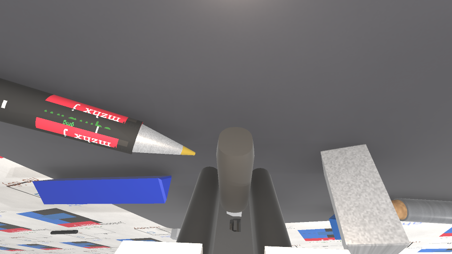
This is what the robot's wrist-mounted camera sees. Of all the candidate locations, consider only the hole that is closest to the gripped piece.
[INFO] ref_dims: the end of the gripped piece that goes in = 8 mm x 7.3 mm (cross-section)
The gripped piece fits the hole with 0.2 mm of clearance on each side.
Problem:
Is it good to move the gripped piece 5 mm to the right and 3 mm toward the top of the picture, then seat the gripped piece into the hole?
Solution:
Not yet. Tilt the gripped piece's tail end 5° to the right and 6° toward the bottom of the picture, pivoting on its tip. Then make that move, and slide it straight in.

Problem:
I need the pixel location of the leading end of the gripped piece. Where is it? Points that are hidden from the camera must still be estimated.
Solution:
(234, 208)

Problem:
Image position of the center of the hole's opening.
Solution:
(235, 224)

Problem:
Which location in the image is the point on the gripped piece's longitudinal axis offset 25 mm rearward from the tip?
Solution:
(234, 183)

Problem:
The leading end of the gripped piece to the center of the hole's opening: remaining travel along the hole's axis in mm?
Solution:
Can't tell exactly when looking along the axis: probably 42 to 59 mm. A side view would settle it.

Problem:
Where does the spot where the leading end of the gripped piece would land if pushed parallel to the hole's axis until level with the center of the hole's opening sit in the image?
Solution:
(227, 229)
